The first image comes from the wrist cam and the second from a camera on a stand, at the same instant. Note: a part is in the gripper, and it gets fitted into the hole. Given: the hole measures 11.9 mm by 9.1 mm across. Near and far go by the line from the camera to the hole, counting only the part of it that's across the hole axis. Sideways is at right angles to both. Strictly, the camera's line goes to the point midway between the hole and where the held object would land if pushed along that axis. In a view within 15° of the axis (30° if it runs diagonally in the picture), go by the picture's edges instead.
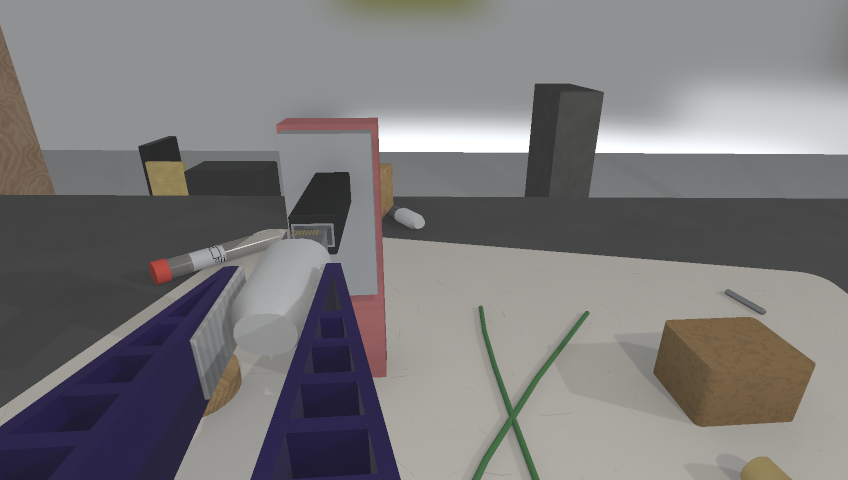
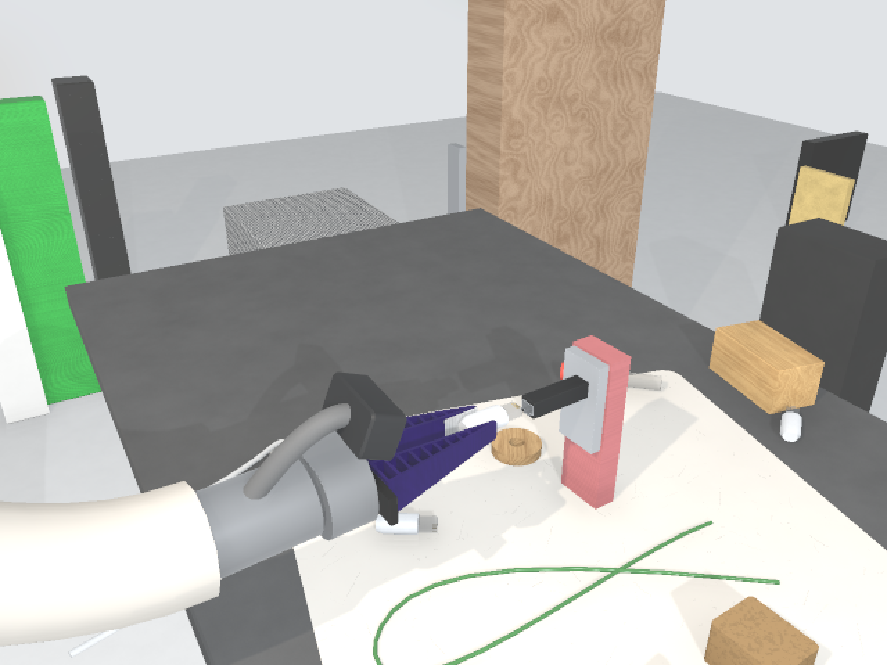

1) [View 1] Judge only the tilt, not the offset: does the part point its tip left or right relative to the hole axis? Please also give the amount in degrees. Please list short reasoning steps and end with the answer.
Tip at (307, 240)
30 mm back along its center line: (285, 289)
If it were straight, that would be at (285, 289)
The difference has a component of 0.0 px right
At about 4.32 px/mm, that's 0.0 / 4.32 = 0.0 mm
Its back end leans asin(0.0 / 30) = 0° that way
Answer: 0 degrees
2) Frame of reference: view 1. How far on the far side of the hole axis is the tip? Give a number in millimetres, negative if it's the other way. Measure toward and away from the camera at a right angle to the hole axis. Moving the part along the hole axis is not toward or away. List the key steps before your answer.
View 1: tip at (307, 240), hole at (313, 235)
View 2: tip at (517, 408), hole at (527, 407)
Let g be the gap along the axis, d the offset away from view 1's camera, and s the offset to the right in view 1
s ≈ -1.0 mm
In view 1 it looks 1.8 mm out along the axis: 0.42 g + 0.91 d + 0.01 s = 1.8
In view 2 it looks 6.9 mm out along the axis: 0.83 g + 0.51 d - 0.22 s = 6.9
Solving: g = 9.5 mm, d = -2.4 mm
Answer: -2.4
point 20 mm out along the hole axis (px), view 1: (301, 263)
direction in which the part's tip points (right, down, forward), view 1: [-0.08, -0.38, 0.92]
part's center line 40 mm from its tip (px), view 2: (473, 425)
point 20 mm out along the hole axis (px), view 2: (506, 415)
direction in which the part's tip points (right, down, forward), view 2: [0.83, -0.26, 0.50]
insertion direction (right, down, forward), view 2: [0.83, -0.26, 0.50]
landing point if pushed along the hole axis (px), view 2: (527, 404)
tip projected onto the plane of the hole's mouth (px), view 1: (312, 228)
